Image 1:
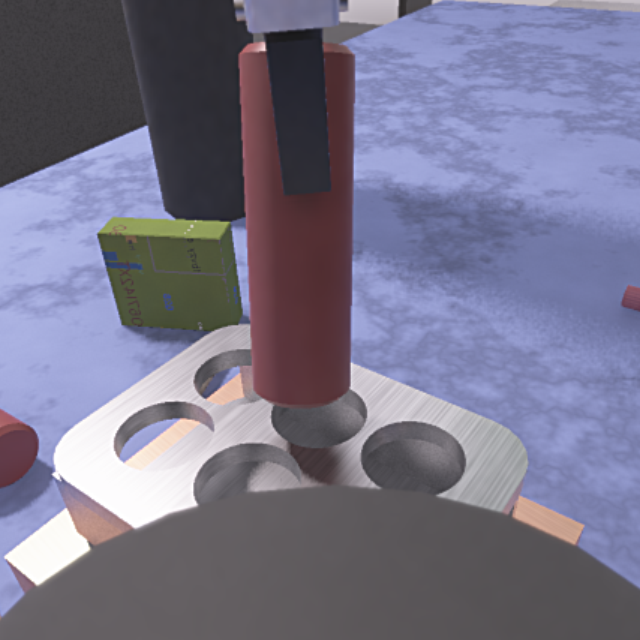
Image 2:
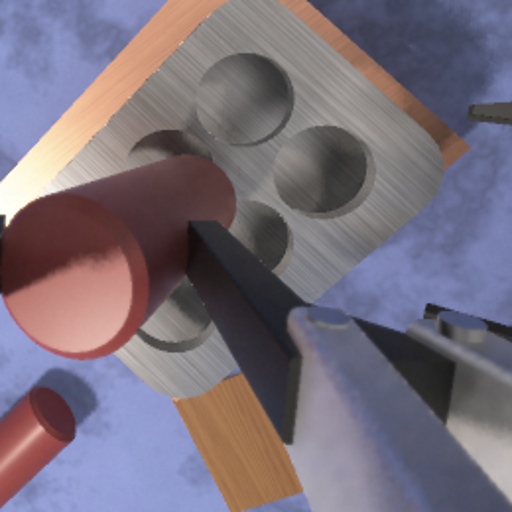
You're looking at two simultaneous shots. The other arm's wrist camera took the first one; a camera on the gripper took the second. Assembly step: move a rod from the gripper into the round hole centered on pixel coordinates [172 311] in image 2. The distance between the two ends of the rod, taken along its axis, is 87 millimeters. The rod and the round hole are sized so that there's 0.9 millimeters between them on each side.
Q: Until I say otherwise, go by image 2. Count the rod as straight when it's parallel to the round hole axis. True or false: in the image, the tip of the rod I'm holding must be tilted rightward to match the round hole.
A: False
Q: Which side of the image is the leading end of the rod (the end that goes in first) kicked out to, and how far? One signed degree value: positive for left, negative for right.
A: -16°
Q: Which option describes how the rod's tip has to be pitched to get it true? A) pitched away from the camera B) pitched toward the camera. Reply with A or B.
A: B
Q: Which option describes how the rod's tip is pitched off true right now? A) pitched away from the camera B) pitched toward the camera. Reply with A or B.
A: A
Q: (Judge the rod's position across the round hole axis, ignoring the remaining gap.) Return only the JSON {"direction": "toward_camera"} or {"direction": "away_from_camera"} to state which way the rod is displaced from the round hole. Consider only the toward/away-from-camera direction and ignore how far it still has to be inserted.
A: {"direction": "toward_camera"}
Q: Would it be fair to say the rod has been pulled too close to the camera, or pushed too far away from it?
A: pulled
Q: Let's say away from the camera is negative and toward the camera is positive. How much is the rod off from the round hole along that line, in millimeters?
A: +39.8 mm
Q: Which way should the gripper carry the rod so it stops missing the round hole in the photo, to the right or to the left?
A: It should carry it to the left.
